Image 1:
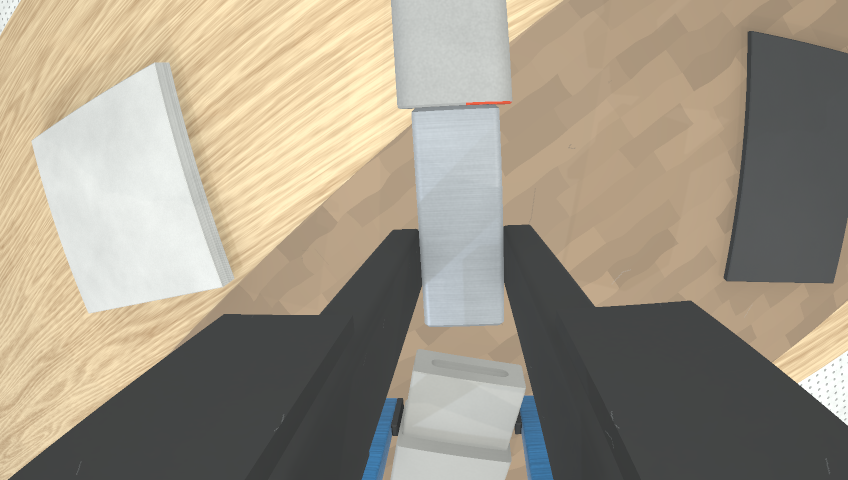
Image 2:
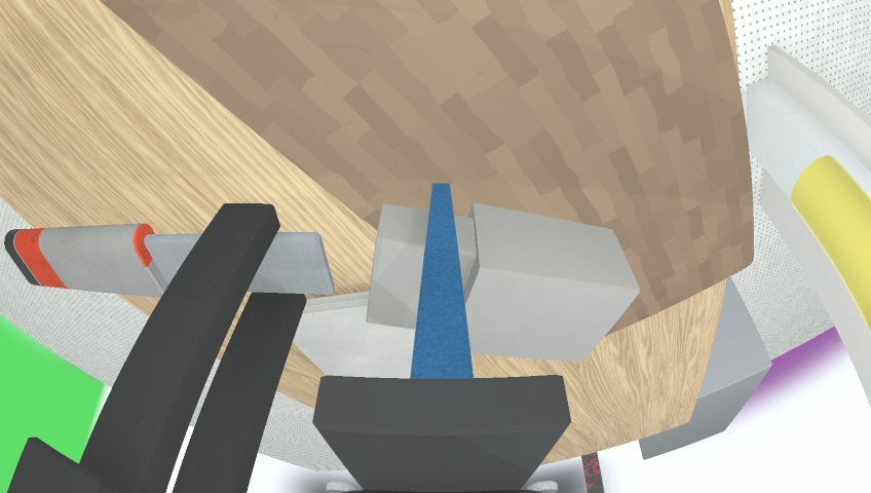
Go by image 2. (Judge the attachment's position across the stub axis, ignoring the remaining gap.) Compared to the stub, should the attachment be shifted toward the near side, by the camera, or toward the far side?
Toward the far side, 2 mm.
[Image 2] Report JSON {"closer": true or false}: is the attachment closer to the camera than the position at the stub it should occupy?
{"closer": true}
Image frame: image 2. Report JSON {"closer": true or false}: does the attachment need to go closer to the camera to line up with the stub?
{"closer": false}
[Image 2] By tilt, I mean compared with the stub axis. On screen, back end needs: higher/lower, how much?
Higher, 9°
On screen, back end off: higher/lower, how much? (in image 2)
Lower, 9°
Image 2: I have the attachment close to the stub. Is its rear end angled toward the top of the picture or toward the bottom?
Bottom
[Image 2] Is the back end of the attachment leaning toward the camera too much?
No
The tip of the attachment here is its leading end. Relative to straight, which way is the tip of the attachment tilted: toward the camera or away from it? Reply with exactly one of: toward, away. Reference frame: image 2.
toward
